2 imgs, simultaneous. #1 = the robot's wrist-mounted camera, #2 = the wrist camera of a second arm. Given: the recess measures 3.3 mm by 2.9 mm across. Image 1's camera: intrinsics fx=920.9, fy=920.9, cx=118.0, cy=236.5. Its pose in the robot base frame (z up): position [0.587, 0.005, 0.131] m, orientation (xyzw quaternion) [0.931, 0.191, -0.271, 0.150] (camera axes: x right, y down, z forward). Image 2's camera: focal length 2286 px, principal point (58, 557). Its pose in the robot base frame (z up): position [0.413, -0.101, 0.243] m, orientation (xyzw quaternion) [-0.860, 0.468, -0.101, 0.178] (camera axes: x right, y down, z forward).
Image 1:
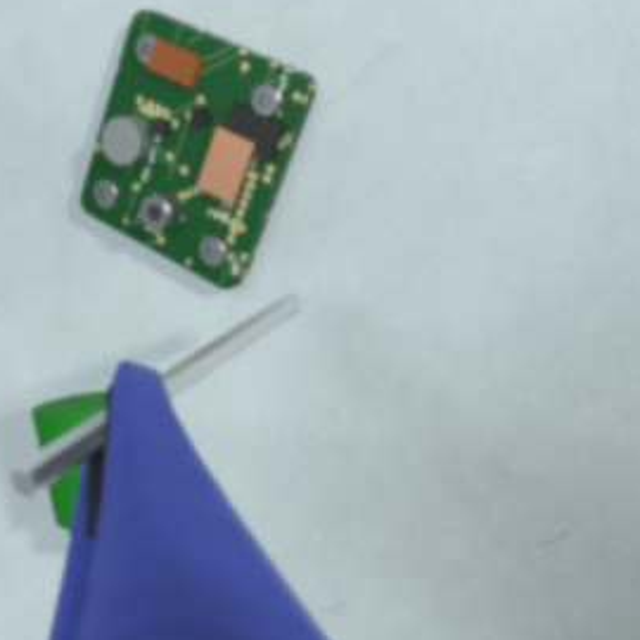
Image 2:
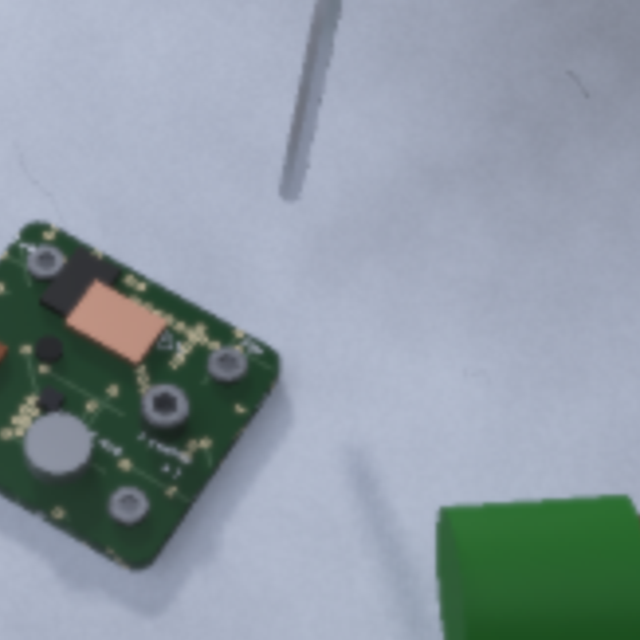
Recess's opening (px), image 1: (154, 213)
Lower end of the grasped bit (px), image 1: (293, 302)
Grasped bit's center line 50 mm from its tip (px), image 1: (96, 433)
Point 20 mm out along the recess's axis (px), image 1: (79, 235)
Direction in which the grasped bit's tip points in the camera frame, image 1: [0.53, -0.19, 0.83]
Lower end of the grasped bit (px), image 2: (290, 193)
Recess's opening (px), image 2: (165, 403)
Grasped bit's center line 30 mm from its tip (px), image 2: (323, 30)
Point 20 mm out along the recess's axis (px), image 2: (174, 318)
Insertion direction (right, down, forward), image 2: [-0.01, 0.40, 0.92]
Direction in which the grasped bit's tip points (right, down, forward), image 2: [-0.03, 0.43, 0.90]
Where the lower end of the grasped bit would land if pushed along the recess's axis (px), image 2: (284, 223)
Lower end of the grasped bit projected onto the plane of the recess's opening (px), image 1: (311, 291)

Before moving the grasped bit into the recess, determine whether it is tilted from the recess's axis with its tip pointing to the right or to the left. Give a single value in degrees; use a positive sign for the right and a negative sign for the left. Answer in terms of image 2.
-1

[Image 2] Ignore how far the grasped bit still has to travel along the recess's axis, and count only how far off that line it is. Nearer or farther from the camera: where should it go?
nearer

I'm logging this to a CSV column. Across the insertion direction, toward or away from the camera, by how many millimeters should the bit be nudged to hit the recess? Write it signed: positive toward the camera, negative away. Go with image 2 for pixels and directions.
26.5

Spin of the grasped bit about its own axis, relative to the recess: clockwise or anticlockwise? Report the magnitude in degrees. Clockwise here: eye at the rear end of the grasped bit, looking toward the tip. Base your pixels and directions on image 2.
Hard to tell from this view: somewhere between 35° clockwise and 1° clockwise. I'd look again from closer, or from another side.

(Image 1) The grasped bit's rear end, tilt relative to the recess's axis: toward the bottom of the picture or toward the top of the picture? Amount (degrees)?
Down, 1°
